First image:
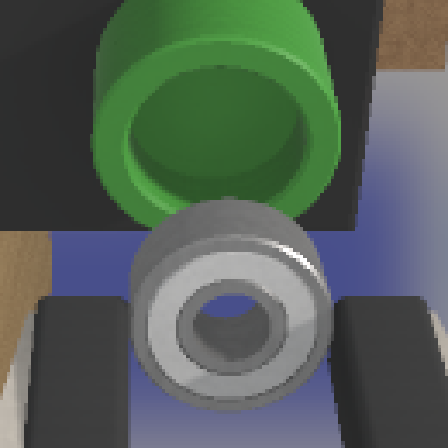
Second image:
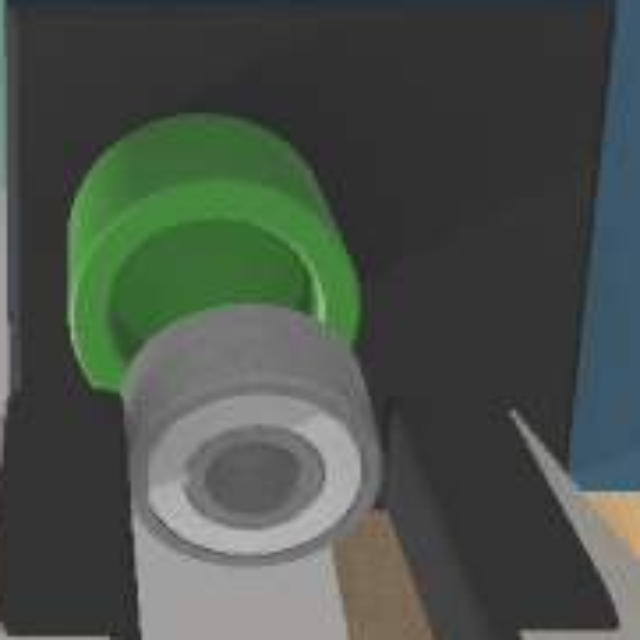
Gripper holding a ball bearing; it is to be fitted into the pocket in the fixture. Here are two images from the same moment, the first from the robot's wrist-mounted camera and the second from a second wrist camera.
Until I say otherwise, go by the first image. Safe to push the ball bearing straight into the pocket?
No. Swing the ball bearing's tail end 11 degrees farther from the camera, pivoting on its leading end. Move the ball bearing 3.3 mm closer to the camera. Then guide it straight in.
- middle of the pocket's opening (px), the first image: (216, 147)
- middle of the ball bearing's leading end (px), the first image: (225, 286)
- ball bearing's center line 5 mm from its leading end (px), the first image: (230, 315)
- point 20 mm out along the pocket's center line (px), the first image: (229, 282)
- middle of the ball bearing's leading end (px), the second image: (242, 399)
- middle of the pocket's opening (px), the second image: (215, 316)
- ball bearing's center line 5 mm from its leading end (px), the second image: (250, 455)
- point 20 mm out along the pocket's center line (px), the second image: (248, 471)
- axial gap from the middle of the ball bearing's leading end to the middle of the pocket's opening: 16.6 mm
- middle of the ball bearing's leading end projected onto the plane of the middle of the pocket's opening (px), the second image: (215, 280)
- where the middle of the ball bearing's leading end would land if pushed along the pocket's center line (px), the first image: (216, 175)

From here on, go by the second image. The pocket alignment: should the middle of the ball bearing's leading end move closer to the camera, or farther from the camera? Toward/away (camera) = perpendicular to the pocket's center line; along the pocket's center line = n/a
farther

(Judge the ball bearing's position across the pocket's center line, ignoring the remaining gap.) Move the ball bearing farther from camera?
Yes
